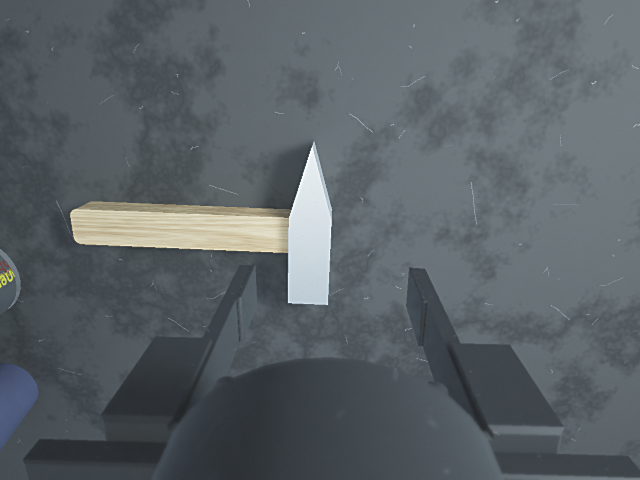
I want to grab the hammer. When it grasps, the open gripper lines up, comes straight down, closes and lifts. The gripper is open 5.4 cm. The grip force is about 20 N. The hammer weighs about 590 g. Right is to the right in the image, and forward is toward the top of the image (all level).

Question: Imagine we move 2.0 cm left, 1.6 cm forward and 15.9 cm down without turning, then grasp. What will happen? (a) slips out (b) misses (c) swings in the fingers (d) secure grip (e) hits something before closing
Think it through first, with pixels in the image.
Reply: Open fingertips: [264, 162] and [343, 163]
Their height above the table: 1.0 cm
Way in: clear.
The fingers overlap it by 1.9 cm from their tips.
Width at the pads: 1.2 cm
Once gripped, the pads press on it about 15° from head-on.
Weight: about 590 g
Center of mass: [299, 237], 5.3 cm horizontally from the middle of where it's gripped
That's more twist than the pads can resist.
Answer: c

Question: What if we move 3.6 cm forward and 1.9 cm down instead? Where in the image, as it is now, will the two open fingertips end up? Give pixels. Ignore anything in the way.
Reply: [260, 174] and [405, 175]

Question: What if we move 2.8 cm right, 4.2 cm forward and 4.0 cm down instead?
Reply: [334, 151] and [467, 152]

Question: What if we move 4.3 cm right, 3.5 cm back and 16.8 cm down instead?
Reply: [355, 230] and [429, 231]

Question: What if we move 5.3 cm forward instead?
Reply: [248, 134] and [418, 136]
